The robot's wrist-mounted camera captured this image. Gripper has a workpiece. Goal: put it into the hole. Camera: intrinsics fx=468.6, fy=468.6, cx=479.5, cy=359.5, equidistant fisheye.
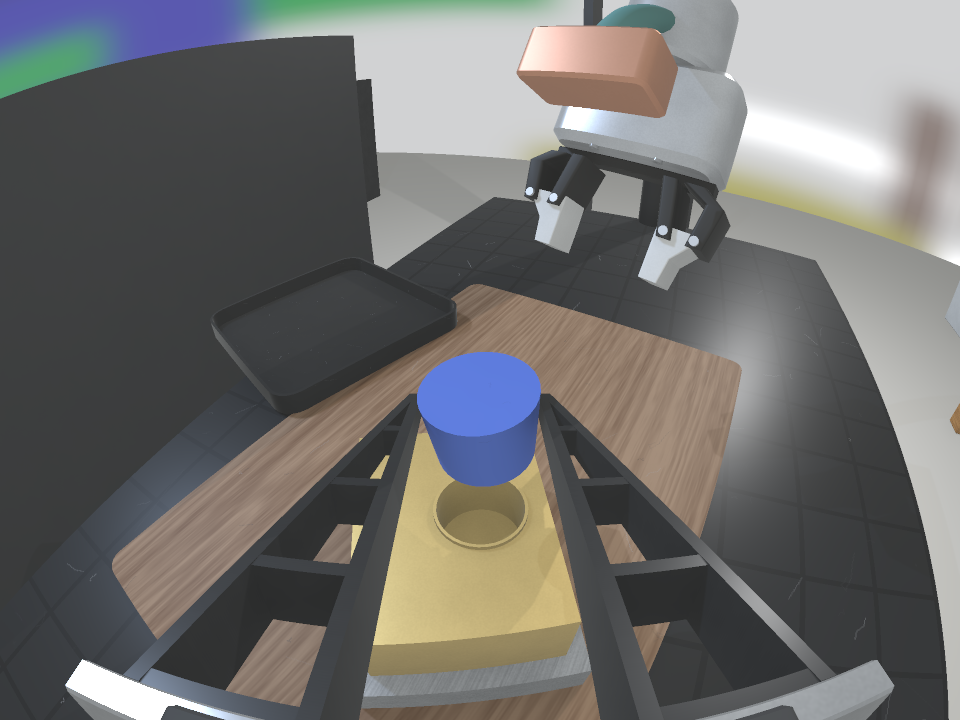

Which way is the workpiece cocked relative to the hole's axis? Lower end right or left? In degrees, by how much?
right, 5.0°
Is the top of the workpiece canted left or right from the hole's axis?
left
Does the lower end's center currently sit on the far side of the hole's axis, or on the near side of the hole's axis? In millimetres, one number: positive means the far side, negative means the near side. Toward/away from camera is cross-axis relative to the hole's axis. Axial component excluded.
-3.8
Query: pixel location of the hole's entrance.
(480, 507)
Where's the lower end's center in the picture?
(486, 447)
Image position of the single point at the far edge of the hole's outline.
(480, 473)
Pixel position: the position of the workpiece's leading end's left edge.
(437, 450)
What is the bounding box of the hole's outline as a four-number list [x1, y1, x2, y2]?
[436, 473, 525, 544]
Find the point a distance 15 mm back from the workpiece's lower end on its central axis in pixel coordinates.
(481, 414)
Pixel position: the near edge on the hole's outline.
(480, 544)
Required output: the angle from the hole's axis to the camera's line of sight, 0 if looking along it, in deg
36.4°
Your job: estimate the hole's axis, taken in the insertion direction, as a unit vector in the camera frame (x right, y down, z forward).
[0.01, 0.81, 0.58]
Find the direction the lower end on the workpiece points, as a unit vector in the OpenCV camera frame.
[0.10, 0.78, 0.62]
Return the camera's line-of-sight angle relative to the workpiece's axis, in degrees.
41.1°
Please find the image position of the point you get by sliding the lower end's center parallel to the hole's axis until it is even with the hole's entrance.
(486, 515)
